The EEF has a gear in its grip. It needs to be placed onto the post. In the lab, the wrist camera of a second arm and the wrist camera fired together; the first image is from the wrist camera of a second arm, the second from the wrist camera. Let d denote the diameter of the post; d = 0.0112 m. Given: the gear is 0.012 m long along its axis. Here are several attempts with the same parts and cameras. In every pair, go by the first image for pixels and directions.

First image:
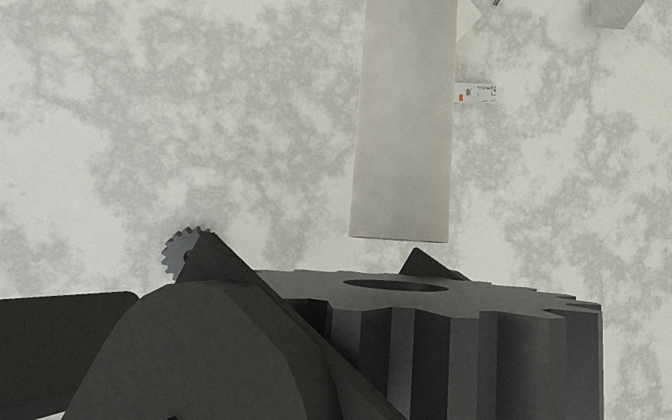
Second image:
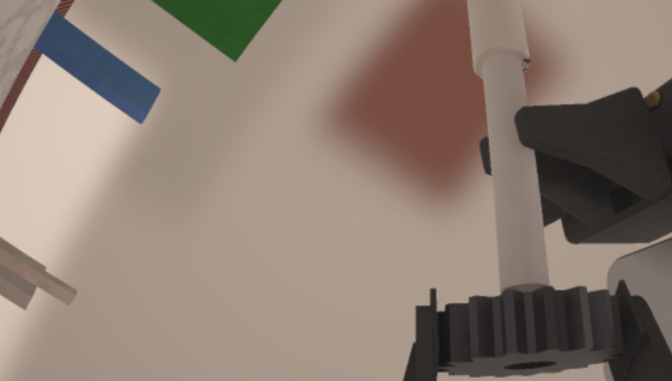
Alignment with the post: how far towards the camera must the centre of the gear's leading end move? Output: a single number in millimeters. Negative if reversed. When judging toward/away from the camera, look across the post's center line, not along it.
0.0
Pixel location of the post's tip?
(398,239)

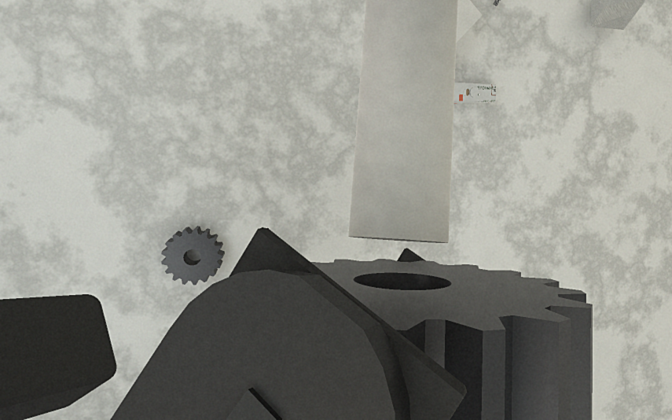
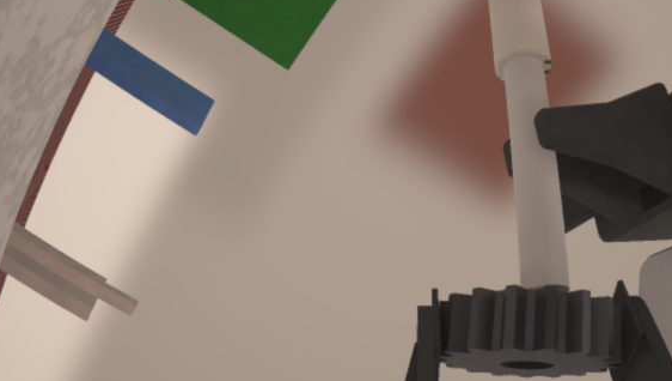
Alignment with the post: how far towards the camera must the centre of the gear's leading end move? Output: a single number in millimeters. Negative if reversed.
+3.9
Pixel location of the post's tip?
(398,239)

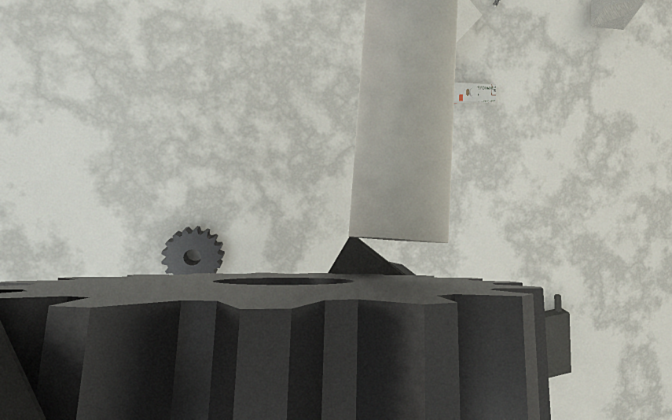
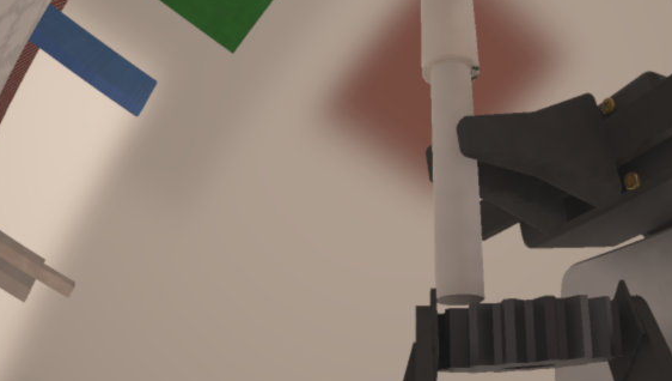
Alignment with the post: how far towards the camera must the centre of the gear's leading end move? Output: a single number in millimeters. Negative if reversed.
-10.4
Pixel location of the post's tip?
(398,239)

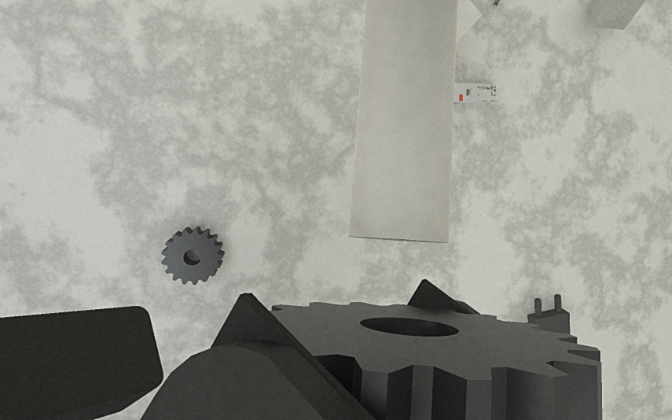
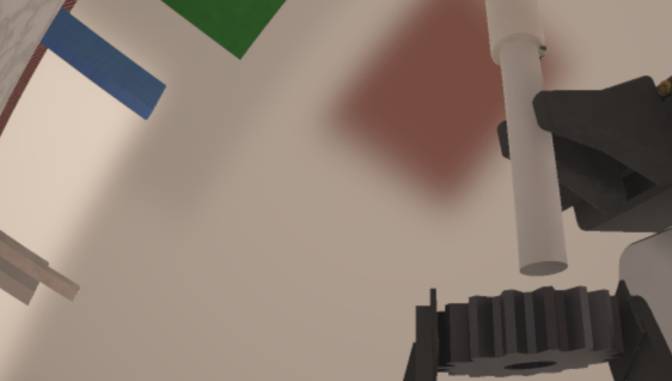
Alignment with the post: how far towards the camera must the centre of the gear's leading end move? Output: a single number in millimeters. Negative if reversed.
+4.3
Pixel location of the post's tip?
(398,239)

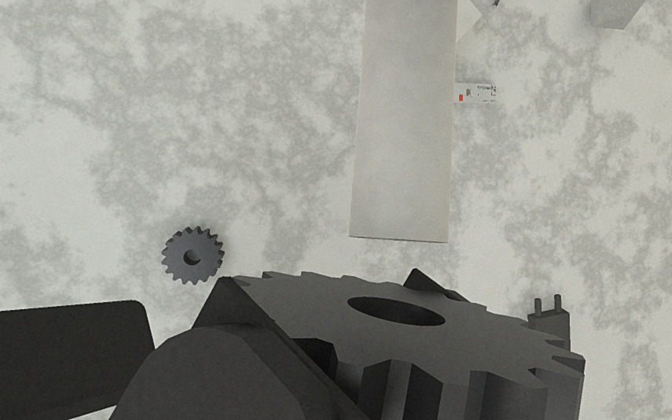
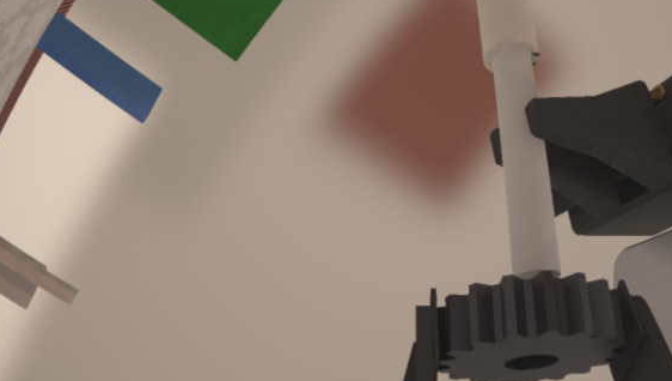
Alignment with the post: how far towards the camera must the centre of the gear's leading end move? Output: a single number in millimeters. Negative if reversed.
+3.4
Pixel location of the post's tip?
(398,239)
